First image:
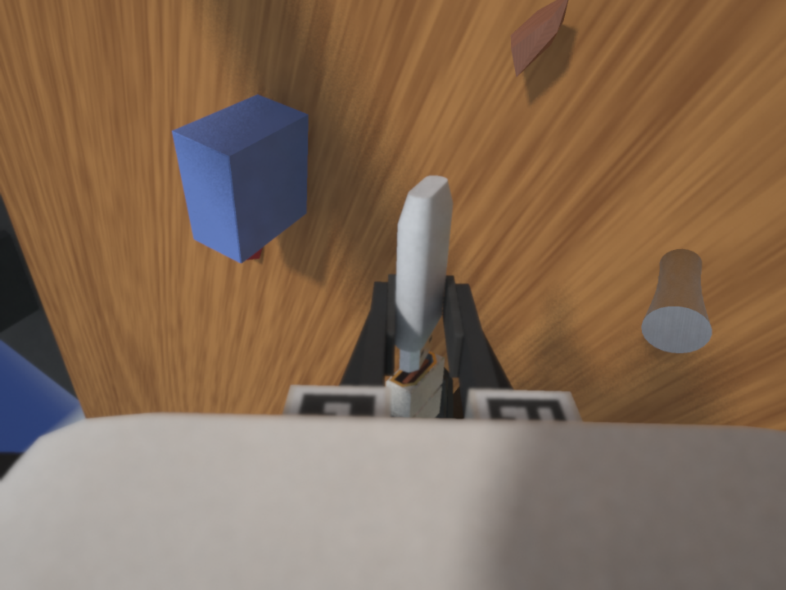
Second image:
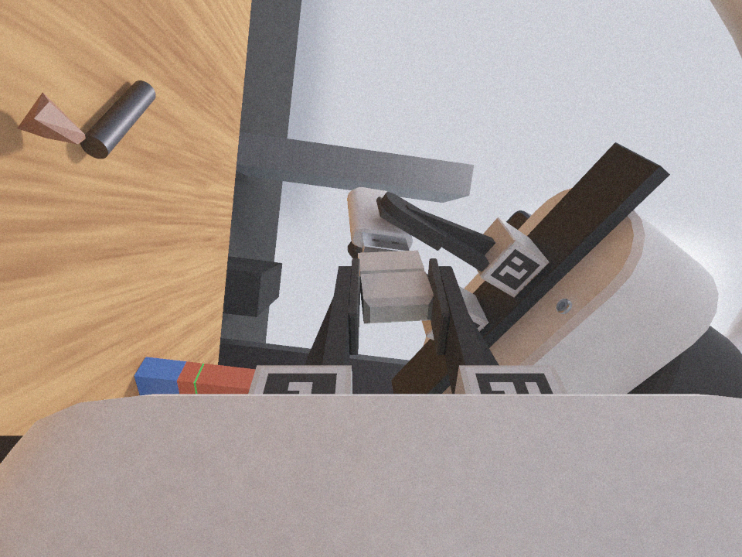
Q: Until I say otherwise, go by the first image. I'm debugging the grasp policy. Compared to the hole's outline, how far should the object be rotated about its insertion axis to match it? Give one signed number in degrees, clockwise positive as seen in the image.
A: 12°
